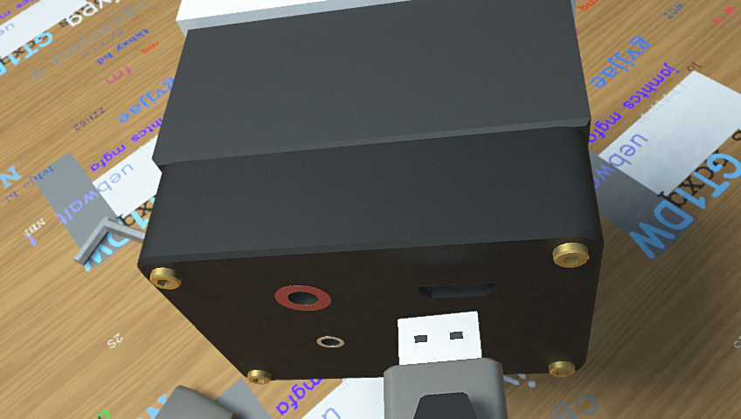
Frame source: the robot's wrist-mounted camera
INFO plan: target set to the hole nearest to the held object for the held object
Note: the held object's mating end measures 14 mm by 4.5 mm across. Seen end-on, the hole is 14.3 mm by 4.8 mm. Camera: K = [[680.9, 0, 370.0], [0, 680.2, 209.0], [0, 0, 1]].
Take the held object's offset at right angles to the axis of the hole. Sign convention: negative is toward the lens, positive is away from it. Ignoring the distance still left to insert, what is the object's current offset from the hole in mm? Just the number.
-3

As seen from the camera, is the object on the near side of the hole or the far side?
near

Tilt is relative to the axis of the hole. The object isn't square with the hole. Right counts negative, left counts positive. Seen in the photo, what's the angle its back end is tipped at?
-2.8°

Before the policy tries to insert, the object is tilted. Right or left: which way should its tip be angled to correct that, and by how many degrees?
Right, 2.8 degrees

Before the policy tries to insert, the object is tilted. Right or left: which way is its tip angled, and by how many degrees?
Left, 2.8 degrees

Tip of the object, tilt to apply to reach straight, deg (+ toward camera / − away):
-1.6°

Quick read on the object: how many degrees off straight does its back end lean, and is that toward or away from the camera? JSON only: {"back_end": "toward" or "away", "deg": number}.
{"back_end": "away", "deg": 1.6}

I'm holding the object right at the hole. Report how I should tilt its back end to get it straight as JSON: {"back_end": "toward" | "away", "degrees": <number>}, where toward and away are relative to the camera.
{"back_end": "toward", "degrees": 1.6}

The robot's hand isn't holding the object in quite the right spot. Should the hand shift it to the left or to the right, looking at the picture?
It should shift it to the right.

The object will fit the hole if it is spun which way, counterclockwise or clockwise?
clockwise

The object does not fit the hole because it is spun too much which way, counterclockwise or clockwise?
counterclockwise
